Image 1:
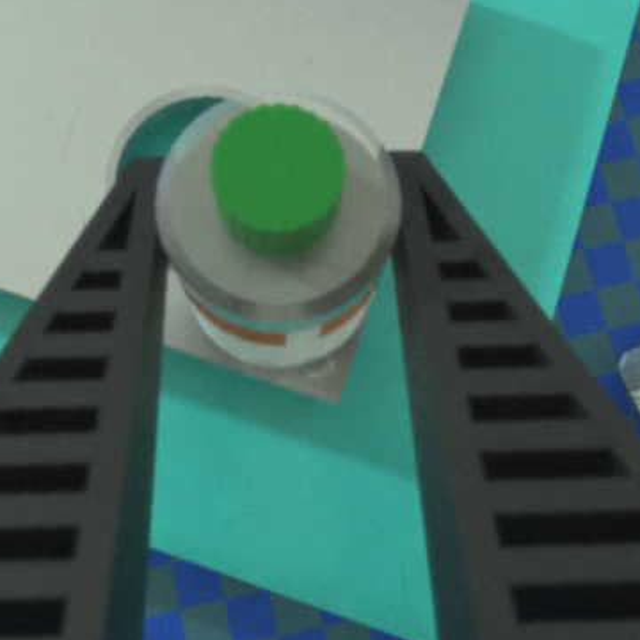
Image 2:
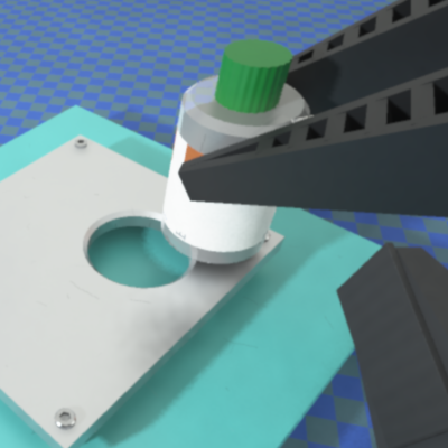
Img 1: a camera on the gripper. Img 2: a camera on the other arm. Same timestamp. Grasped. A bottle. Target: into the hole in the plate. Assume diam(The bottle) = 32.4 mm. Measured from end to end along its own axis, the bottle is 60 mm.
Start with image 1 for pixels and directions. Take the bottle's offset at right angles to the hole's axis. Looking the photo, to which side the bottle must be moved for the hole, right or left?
Left
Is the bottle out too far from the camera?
No
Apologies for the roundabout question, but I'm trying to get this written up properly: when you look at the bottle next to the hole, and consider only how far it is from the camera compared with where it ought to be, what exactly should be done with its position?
Move it farther from the camera
